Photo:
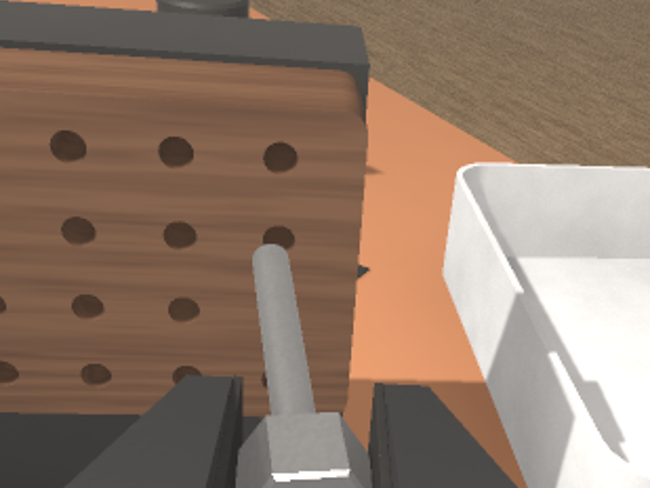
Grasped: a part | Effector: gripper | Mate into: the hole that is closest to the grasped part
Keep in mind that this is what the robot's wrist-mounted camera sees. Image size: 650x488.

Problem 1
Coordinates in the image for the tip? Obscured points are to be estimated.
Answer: (270, 257)
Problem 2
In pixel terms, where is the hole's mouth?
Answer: (280, 158)
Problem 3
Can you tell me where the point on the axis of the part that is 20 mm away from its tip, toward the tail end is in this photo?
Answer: (282, 339)
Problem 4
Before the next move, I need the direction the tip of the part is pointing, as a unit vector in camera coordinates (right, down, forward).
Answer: [-0.18, -0.66, 0.73]
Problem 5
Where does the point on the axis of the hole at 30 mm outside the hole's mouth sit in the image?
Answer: (278, 229)
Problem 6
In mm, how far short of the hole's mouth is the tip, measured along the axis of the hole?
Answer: 40.2 mm
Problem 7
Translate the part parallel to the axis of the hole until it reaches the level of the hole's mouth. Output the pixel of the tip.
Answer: (274, 157)
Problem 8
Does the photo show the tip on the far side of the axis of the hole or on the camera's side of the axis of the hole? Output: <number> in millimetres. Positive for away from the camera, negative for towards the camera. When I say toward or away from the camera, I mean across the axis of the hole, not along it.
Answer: -0.2
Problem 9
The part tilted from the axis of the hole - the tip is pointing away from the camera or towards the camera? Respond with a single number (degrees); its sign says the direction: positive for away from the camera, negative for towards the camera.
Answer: -6
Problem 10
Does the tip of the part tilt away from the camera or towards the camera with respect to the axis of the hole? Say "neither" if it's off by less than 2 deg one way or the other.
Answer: Towards
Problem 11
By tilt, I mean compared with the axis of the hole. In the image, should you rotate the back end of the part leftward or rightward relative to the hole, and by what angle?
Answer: Leftward, 6°
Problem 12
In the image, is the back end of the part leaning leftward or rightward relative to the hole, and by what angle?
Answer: Rightward, 6°
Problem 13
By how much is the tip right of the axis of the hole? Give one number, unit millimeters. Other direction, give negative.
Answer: -1.1
